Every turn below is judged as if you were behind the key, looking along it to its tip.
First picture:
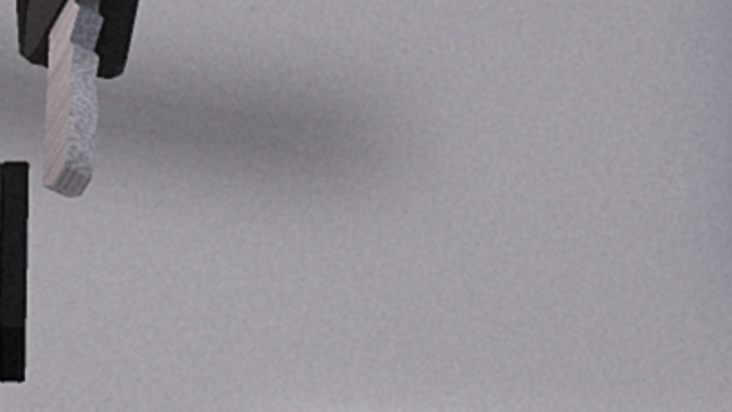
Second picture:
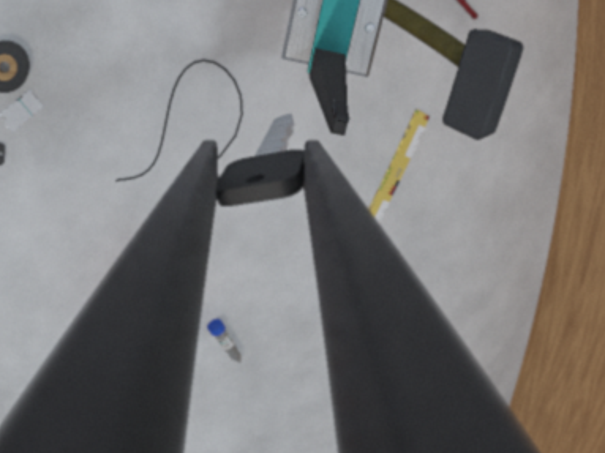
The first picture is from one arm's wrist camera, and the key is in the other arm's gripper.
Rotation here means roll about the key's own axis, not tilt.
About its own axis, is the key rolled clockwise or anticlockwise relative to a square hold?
anticlockwise
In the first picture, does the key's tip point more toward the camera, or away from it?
toward
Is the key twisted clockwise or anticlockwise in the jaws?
anticlockwise
